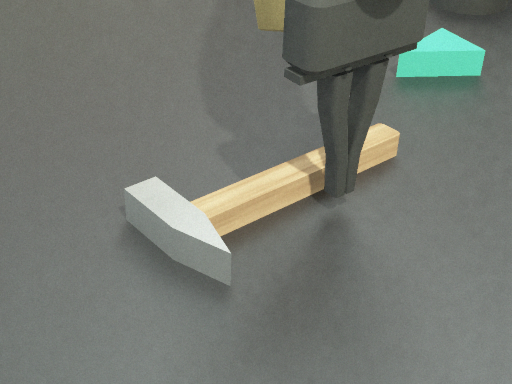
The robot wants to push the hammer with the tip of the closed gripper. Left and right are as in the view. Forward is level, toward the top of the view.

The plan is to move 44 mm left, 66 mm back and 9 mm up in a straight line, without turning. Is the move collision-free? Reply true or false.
true
